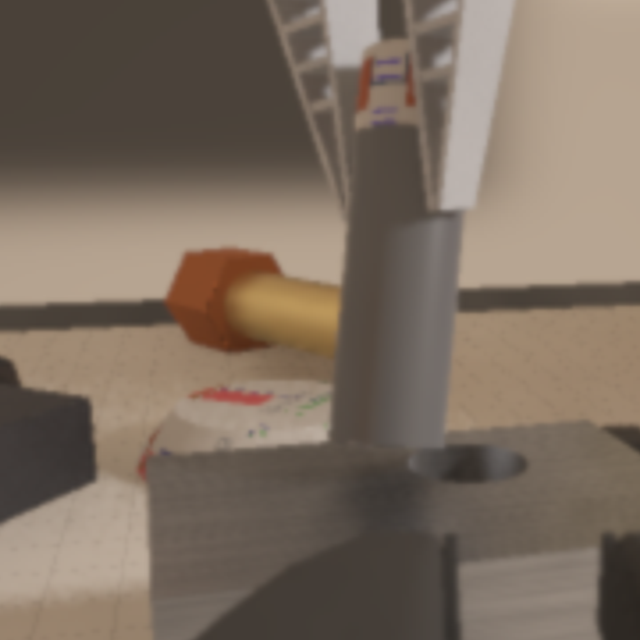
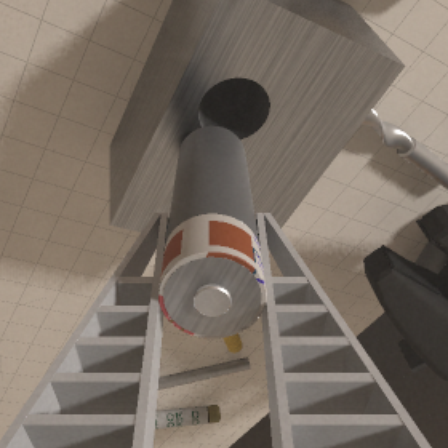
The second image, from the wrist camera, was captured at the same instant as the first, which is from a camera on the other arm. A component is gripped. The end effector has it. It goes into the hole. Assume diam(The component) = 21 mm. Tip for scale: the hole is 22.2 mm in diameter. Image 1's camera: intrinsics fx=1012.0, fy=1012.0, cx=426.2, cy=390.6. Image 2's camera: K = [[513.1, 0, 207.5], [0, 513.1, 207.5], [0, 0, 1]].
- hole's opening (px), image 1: [468, 462]
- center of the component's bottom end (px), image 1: [385, 445]
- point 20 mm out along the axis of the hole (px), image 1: [469, 356]
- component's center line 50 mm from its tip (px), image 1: [410, 168]
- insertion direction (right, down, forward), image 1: [0.00, 0.97, 0.26]
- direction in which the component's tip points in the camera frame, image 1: [-0.09, 1.00, -0.02]
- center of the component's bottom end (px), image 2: [212, 157]
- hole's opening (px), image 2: [234, 110]
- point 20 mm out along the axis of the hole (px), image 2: [247, 149]
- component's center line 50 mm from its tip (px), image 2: [212, 243]
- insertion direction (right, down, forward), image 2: [-0.15, -0.67, 0.73]
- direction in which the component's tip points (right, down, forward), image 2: [0.01, -0.47, 0.88]
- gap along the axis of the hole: 0.0044 m
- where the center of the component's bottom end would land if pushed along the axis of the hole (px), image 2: [209, 149]
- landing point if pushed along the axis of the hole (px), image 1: [385, 468]
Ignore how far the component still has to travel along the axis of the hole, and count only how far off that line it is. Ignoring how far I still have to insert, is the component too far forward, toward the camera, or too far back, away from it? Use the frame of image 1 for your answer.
It's too far forward.
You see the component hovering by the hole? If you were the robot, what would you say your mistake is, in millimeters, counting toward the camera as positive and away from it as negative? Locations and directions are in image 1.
+3.5 mm
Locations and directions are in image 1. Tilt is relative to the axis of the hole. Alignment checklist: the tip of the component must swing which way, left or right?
right
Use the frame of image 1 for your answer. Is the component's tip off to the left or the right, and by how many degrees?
The left, 5°
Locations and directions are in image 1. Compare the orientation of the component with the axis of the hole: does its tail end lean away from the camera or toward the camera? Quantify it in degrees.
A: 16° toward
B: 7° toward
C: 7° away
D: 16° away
D
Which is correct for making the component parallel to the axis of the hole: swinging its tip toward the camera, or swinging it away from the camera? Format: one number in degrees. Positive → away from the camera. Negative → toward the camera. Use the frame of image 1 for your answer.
+16
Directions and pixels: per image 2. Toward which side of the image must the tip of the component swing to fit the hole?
Left
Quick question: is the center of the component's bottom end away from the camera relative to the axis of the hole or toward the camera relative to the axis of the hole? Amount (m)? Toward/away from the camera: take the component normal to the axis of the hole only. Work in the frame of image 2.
away, 0.0112 m
